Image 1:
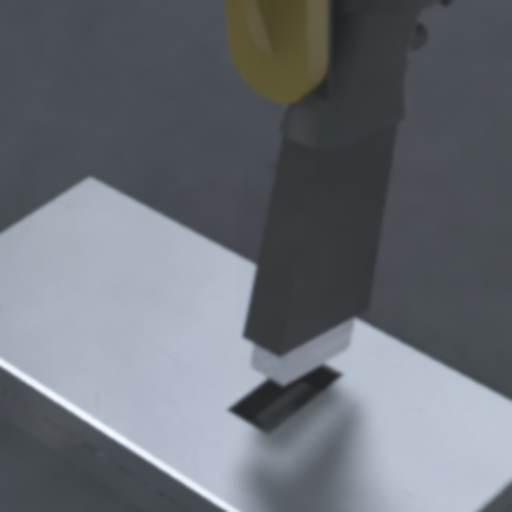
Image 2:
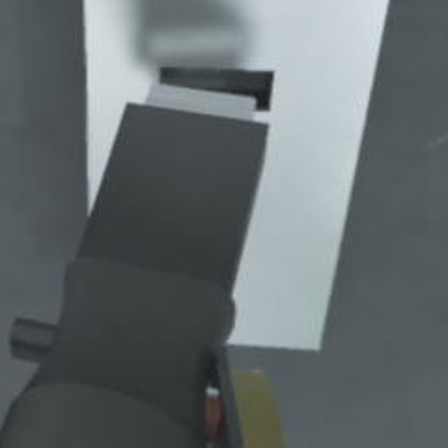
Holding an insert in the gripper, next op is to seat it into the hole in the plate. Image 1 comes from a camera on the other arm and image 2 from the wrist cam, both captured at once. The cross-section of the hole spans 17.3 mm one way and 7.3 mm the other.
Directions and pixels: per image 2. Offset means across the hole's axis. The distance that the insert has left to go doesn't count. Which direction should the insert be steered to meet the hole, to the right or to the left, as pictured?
It should be steered to the right.

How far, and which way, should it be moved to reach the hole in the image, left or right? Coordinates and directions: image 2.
2.2 mm right

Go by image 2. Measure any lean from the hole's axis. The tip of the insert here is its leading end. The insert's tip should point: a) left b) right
a

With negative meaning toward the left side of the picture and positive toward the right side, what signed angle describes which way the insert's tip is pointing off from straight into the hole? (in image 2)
+11°

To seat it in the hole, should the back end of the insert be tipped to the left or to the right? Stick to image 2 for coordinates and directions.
right

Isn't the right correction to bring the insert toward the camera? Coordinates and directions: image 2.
No

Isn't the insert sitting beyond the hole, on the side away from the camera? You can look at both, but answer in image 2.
No
